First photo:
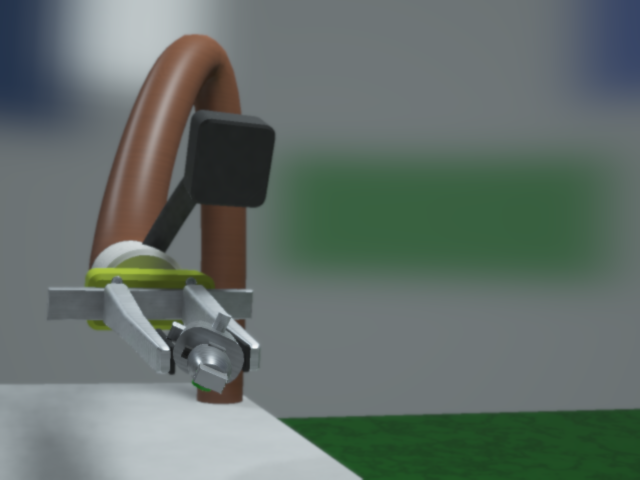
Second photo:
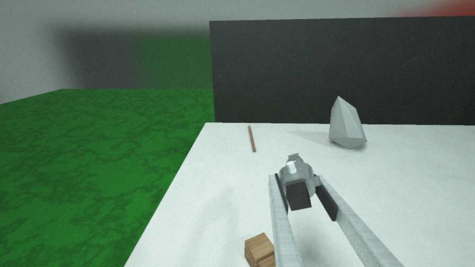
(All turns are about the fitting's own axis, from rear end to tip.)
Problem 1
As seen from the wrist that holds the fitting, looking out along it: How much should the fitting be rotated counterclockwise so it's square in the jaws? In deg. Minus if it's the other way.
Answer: -22.6
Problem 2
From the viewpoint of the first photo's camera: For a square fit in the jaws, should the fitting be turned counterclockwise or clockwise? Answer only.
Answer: counterclockwise
